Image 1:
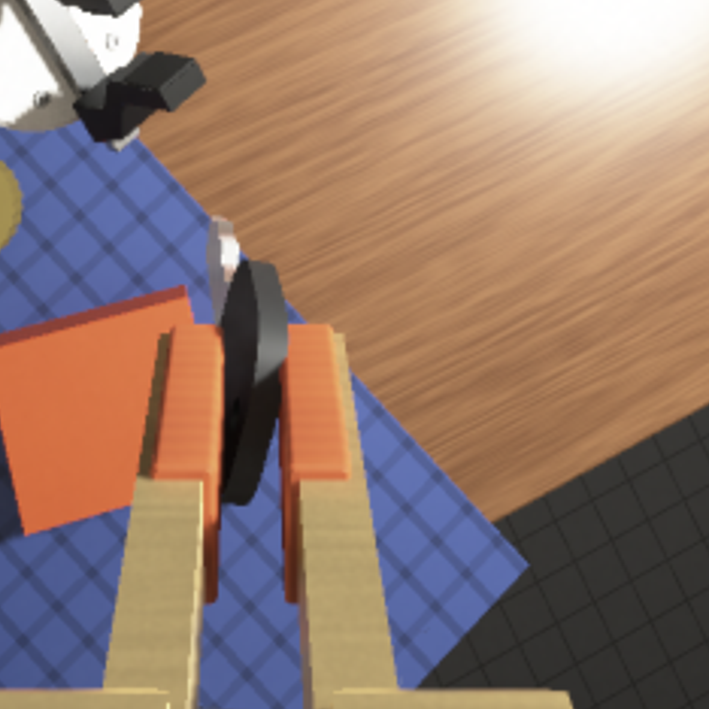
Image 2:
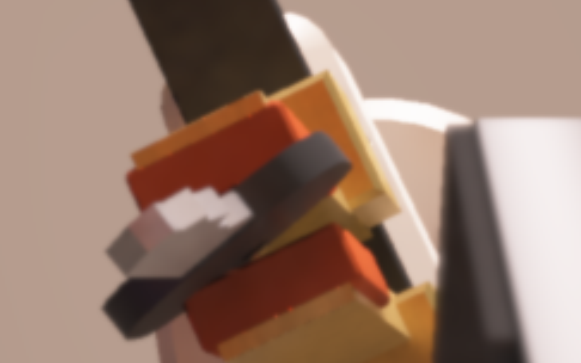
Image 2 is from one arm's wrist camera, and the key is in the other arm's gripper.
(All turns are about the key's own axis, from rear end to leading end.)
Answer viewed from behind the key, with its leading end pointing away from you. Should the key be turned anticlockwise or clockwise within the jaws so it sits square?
anticlockwise

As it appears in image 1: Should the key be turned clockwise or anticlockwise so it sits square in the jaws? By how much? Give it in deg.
anticlockwise, 13.6°
